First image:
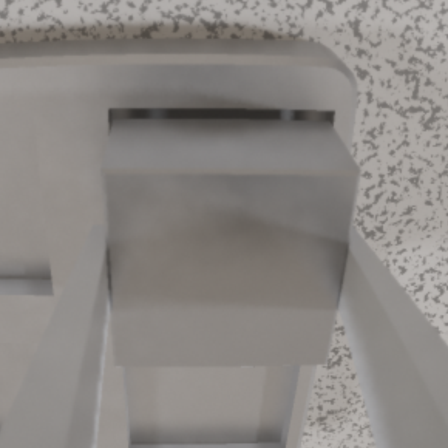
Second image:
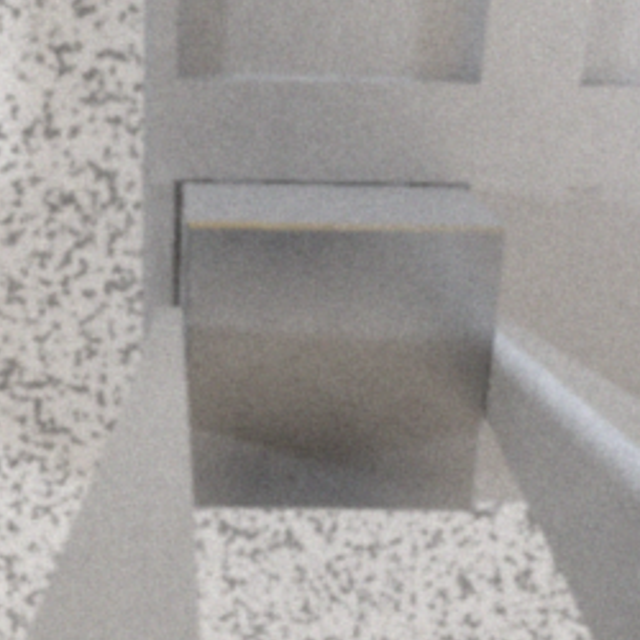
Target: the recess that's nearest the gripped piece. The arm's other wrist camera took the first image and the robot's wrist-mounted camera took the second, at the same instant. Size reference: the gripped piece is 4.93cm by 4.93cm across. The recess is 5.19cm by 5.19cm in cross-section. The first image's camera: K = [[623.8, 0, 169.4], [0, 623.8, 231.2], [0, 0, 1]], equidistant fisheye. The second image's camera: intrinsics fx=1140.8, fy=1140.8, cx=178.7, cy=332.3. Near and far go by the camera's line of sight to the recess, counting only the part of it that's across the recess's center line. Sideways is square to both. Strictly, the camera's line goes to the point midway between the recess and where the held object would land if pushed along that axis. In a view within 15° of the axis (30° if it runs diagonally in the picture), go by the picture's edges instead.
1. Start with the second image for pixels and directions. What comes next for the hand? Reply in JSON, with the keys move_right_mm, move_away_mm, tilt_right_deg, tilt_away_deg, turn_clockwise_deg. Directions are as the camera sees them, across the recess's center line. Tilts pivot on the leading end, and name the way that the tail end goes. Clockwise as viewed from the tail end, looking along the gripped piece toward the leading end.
{"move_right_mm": -0.4, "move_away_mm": 0.8, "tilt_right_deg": 0, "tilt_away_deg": 0, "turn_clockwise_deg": 0}
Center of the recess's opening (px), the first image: (219, 209)
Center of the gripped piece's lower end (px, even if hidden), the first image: (219, 213)
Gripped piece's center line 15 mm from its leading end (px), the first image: (223, 245)
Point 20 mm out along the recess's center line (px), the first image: (225, 253)
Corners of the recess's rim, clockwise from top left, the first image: (107, 108), (335, 110), (311, 295), (117, 296)
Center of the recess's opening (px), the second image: (313, 321)
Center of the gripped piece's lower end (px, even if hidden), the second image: (314, 316)
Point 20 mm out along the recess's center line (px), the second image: (328, 360)
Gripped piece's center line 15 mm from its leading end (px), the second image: (325, 345)
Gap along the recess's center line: 0.1 mm
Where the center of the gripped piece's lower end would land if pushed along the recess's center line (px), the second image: (314, 316)
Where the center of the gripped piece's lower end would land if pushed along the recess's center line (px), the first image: (219, 213)
